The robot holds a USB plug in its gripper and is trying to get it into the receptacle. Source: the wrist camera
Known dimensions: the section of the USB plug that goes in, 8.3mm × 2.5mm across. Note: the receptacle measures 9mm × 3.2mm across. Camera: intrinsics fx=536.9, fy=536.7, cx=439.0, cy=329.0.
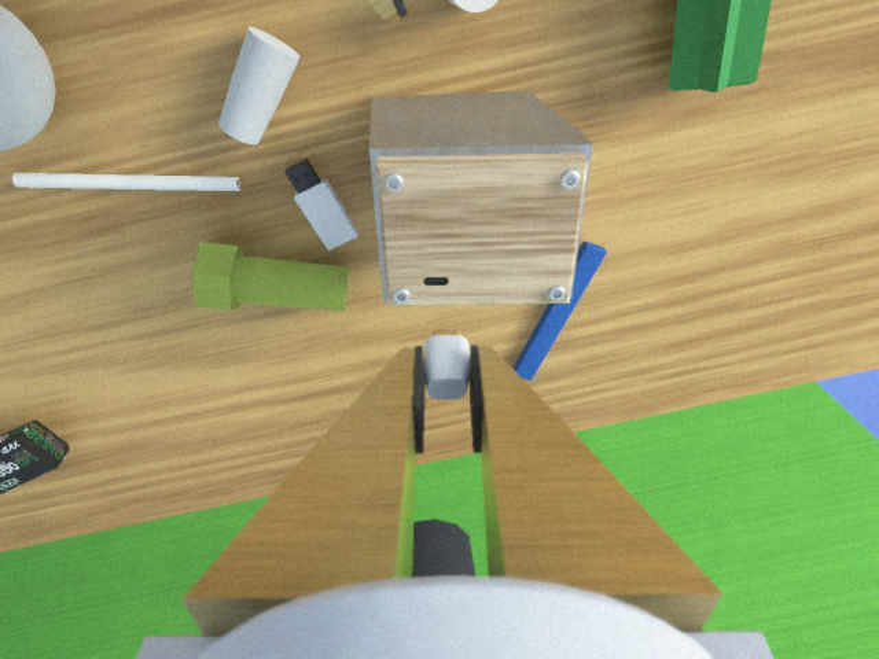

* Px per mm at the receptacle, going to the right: 2.8
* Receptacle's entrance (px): (436,281)

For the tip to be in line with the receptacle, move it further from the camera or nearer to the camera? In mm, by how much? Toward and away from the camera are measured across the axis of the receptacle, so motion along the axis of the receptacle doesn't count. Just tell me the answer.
3 mm further

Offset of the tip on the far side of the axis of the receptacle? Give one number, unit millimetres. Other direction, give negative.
-3
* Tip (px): (446,332)
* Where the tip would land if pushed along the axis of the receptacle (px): (445,275)

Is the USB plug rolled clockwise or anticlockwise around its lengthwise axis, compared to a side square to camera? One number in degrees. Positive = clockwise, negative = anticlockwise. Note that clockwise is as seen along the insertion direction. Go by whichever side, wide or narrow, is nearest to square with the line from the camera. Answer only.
-0.2
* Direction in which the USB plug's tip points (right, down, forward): [0.01, -0.56, 0.83]
